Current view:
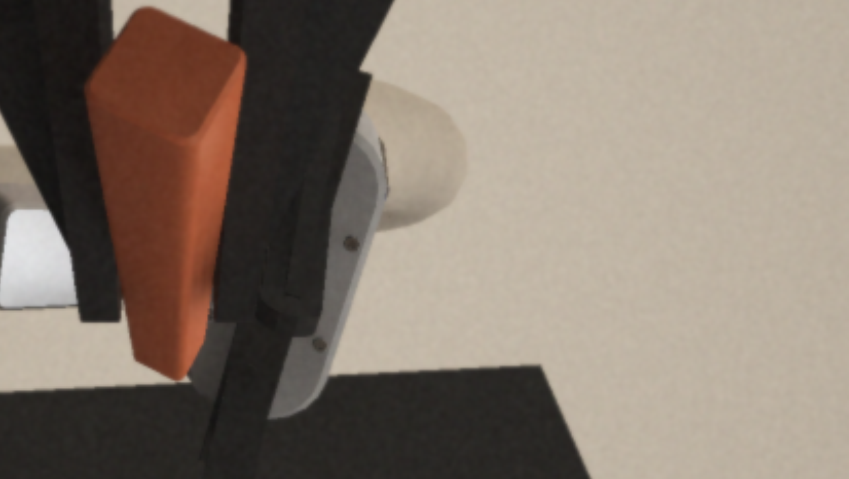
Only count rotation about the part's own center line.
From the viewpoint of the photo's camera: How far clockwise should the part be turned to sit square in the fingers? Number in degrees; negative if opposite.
-27.5
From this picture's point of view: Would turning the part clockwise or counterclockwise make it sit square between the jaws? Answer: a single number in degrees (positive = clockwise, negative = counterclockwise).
-27.5
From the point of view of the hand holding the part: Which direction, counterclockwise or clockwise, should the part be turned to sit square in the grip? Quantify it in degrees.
Counterclockwise, 27.5 degrees
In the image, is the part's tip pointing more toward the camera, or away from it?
Away
